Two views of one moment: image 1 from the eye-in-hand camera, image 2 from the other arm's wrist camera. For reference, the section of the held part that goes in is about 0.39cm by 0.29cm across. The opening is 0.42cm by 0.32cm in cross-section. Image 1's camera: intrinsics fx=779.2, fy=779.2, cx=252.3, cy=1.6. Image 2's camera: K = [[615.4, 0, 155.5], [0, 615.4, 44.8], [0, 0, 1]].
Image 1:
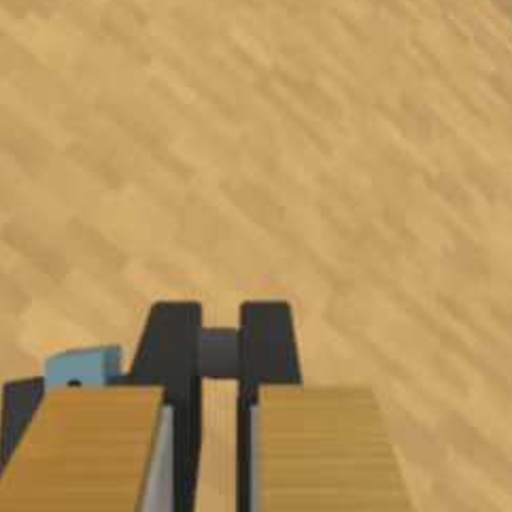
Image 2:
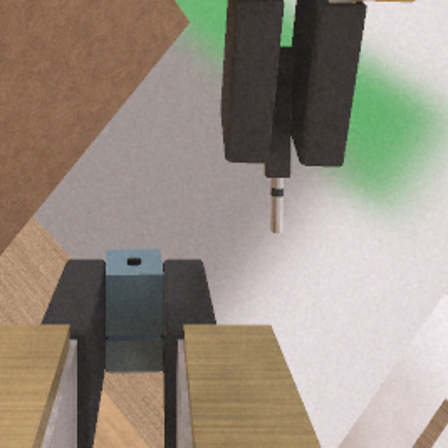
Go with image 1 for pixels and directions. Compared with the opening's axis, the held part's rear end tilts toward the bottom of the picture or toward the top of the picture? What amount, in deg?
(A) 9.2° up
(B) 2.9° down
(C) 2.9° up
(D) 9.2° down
A
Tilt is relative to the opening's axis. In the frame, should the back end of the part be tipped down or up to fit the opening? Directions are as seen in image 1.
down
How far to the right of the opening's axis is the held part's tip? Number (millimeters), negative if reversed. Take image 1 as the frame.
+34
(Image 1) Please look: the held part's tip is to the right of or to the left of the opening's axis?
Right
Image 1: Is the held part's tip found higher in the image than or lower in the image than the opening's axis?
Higher
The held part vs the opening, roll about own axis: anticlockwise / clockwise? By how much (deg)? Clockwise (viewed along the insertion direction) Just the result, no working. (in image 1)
Clockwise, 5.8°
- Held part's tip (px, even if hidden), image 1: [228, 367]
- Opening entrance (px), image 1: [74, 390]
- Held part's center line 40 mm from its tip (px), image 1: [218, 353]
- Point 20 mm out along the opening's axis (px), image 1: [49, 405]
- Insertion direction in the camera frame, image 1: [0.02, 0.32, 0.95]
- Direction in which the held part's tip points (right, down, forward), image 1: [0.02, 0.47, 0.88]
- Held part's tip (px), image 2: [276, 231]
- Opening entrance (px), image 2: [133, 261]
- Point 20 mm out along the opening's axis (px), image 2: [134, 178]
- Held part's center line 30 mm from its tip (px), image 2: [277, 107]
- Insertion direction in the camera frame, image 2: [0.00, 1.00, 0.07]
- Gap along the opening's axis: 6 mm
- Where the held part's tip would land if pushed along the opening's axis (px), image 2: [276, 255]
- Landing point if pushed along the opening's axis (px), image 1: [229, 363]
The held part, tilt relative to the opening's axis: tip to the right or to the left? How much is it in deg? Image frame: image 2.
Left, 0.1°
